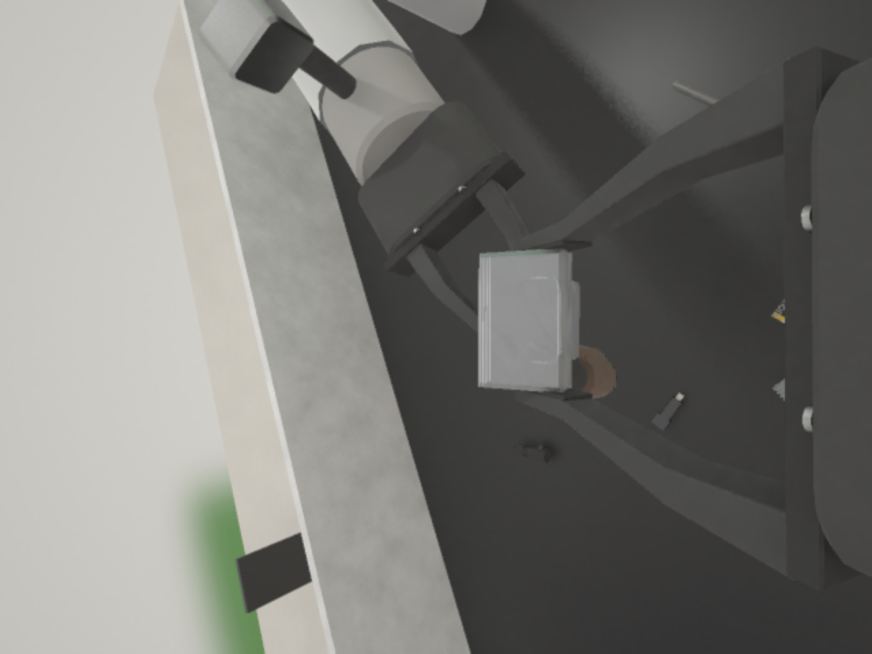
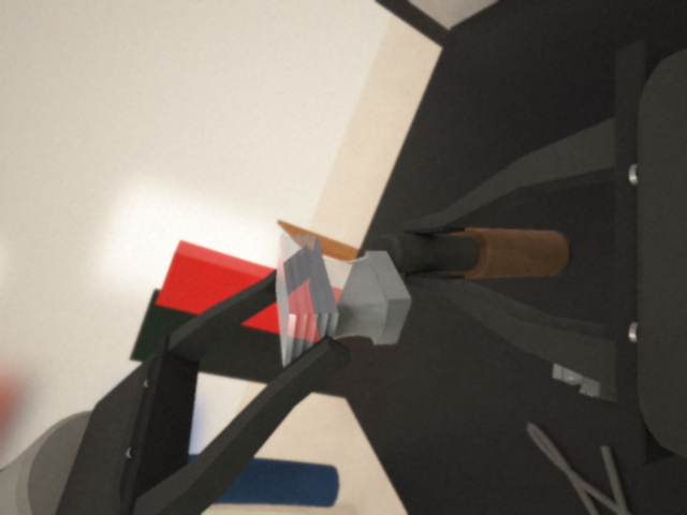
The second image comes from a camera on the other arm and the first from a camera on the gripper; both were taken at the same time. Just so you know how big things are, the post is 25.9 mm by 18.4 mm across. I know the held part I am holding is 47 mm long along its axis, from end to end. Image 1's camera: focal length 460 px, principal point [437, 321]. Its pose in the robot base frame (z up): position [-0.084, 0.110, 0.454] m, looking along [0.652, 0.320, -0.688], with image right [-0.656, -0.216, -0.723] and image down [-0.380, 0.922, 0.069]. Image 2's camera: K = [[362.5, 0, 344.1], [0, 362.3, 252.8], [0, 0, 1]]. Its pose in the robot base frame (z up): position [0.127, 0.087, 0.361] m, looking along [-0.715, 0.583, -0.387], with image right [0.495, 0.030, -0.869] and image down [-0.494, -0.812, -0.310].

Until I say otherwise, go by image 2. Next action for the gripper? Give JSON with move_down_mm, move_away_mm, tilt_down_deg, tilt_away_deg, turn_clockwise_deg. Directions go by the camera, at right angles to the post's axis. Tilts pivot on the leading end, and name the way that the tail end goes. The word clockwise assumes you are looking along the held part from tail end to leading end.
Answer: {"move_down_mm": -19.1, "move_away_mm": 13.3, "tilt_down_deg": 1, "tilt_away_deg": -7, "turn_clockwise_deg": -35}
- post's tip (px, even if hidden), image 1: [537, 370]
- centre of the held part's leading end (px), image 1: [549, 320]
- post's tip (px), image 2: [383, 253]
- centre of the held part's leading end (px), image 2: [391, 295]
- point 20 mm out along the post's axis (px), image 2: [344, 253]
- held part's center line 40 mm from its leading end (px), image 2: [298, 297]
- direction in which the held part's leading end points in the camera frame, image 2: [0.96, 0.01, 0.27]
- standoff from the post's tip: 4 mm
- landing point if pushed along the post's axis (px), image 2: [399, 295]
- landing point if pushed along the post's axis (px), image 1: [552, 321]

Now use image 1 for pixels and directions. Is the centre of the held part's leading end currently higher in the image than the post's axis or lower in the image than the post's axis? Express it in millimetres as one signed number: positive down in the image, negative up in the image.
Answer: -23

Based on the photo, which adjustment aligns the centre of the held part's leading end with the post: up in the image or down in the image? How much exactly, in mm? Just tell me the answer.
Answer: down, 23 mm

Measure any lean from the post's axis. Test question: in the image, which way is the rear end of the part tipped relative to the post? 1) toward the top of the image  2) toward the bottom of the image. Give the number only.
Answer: 2
